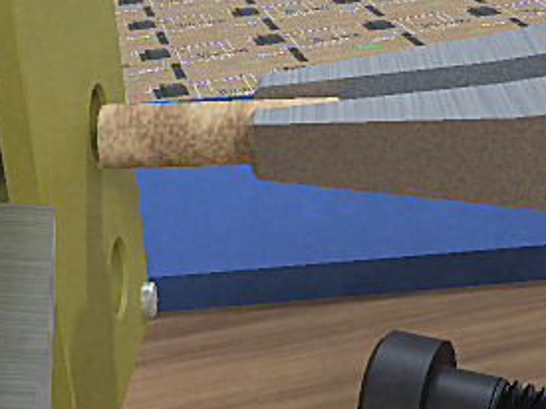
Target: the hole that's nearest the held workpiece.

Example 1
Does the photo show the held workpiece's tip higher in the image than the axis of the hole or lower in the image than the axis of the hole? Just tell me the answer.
lower
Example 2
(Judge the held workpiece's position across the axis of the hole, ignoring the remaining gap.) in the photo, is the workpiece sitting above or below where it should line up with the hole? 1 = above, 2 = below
2
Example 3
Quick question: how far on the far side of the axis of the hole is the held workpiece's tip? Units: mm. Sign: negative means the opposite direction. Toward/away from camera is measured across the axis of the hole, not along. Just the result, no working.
-4
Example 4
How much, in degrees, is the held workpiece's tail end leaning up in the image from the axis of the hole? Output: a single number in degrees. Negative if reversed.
-1
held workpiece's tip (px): x=104, y=136
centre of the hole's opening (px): x=99, y=125
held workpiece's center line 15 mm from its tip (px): x=198, y=134
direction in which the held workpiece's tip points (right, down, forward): [-1.00, 0.03, 0.06]
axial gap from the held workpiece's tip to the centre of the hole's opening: 2 mm
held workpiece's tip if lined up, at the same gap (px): x=110, y=125
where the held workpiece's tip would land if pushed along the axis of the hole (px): x=94, y=137
